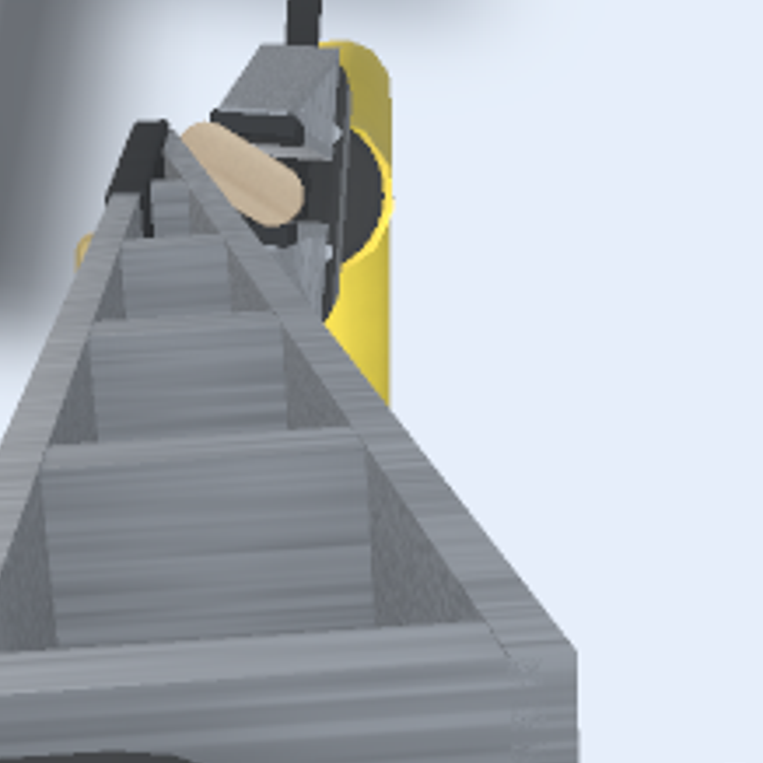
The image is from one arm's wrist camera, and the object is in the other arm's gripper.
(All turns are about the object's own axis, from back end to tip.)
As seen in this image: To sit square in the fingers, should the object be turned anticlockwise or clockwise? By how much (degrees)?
28.4 deg anticlockwise
